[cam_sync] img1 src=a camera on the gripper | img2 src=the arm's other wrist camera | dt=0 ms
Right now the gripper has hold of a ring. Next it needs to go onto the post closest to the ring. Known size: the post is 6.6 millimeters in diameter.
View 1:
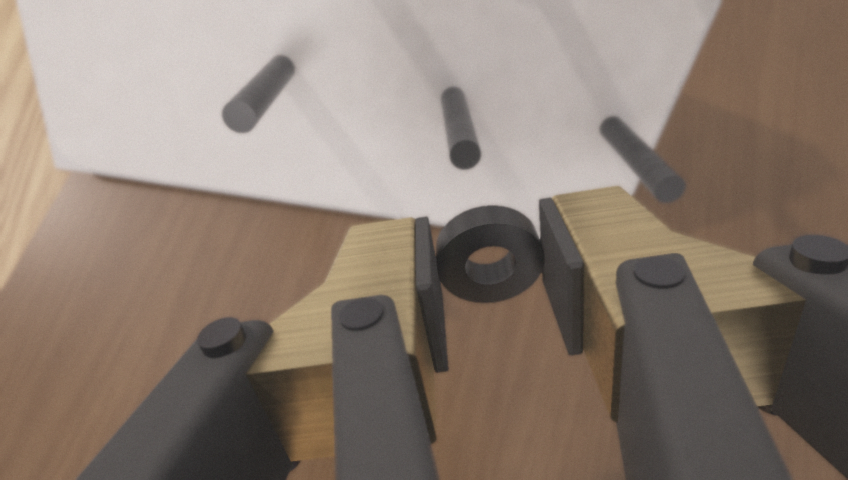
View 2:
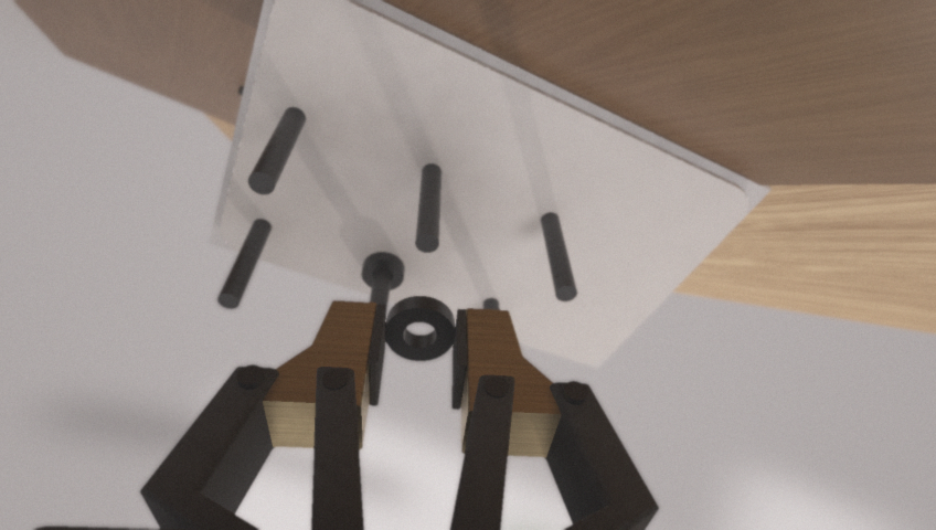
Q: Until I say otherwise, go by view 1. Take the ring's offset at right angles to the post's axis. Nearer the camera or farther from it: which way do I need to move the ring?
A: Nearer the camera.
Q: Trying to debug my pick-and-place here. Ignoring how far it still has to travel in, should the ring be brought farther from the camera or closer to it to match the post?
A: Closer
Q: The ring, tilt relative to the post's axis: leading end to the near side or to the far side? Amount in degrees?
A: Near side, 7 deg
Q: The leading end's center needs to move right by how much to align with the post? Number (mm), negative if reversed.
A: -0.2
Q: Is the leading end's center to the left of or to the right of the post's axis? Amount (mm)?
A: Right, 0.2 mm
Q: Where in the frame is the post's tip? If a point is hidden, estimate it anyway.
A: (465, 155)
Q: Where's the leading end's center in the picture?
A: (486, 245)
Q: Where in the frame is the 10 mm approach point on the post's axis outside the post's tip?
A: (470, 176)
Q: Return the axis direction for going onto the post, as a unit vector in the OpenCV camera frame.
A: [-0.02, -0.54, 0.84]
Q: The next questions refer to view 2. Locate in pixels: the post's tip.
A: (427, 243)
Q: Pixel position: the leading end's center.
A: (420, 322)
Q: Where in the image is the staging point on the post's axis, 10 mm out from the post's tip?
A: (425, 267)
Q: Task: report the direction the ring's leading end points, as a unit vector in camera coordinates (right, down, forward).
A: [-0.03, -0.55, 0.83]
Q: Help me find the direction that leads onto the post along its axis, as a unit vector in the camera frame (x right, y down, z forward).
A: [-0.02, -0.65, 0.76]
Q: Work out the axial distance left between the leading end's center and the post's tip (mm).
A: 31.4 mm
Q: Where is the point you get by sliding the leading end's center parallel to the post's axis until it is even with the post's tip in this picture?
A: (426, 239)
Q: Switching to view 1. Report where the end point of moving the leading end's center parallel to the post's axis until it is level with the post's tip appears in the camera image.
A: (467, 161)
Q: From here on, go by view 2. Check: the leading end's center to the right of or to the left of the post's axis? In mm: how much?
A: Left, 0.3 mm
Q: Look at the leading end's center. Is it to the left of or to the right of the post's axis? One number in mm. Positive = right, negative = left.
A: -0.3
